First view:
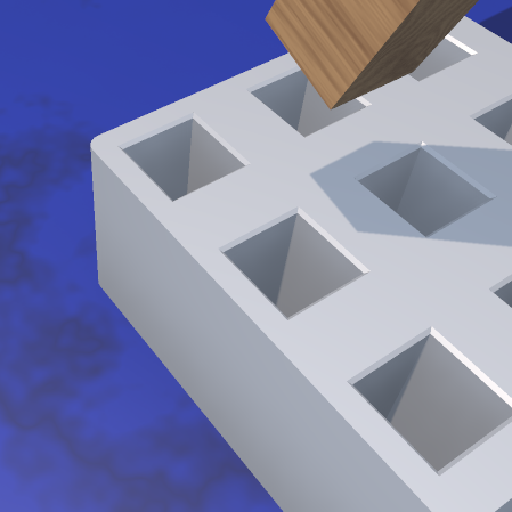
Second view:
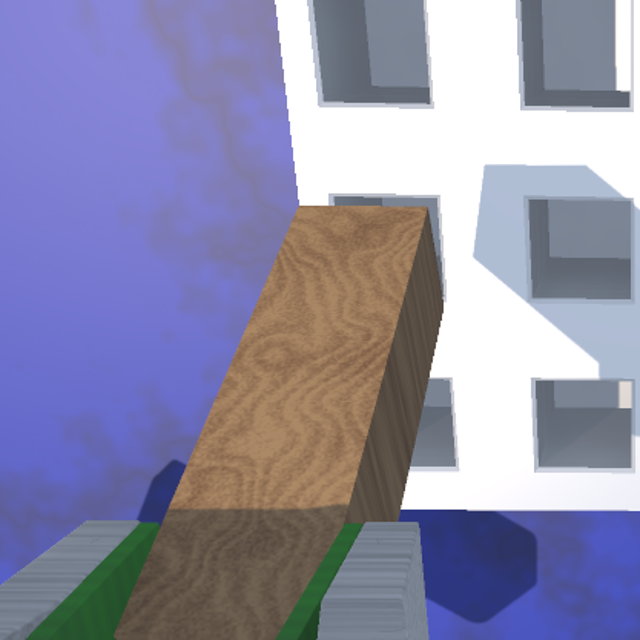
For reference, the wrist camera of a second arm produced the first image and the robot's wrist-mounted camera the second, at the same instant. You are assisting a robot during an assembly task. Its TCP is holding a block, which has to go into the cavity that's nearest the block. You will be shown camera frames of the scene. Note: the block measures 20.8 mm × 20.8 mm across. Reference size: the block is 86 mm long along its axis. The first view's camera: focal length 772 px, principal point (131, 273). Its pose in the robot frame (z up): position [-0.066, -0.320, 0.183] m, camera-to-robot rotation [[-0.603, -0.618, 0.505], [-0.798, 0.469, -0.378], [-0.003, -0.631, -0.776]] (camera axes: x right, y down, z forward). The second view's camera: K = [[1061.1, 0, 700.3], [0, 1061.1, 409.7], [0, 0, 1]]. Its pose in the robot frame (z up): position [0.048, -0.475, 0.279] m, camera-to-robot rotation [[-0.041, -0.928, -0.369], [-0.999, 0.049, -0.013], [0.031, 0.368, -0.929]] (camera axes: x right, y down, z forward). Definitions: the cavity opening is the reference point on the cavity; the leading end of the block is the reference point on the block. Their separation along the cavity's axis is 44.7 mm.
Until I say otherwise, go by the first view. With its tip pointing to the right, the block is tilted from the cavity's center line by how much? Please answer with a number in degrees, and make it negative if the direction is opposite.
-17
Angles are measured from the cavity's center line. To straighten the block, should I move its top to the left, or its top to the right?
Top to the left
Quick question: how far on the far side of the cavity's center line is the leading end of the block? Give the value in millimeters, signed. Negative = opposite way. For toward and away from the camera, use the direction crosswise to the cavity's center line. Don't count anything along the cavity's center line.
13.1
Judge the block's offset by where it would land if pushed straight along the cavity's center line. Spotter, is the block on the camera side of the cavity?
No
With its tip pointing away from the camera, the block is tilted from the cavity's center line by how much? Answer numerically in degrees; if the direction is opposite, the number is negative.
13
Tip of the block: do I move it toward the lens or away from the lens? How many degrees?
Toward the lens, 13°
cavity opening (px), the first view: (293, 259)
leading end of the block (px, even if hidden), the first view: (337, 48)
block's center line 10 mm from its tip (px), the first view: (364, 12)
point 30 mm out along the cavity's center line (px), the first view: (318, 156)
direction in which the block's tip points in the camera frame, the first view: [-0.22, 0.36, 0.91]
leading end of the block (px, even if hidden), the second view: (375, 255)
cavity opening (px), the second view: (388, 248)
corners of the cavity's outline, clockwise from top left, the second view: (332, 197), (436, 198), (443, 298), (342, 297)
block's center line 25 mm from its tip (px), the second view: (346, 349)
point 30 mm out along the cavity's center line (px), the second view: (349, 285)
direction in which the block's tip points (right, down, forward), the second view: [-0.04, -0.68, 0.73]
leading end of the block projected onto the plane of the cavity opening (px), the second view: (429, 205)
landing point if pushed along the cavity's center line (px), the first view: (297, 216)
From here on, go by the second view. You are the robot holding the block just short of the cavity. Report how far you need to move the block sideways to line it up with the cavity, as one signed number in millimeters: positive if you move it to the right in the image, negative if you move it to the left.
-9.5 mm
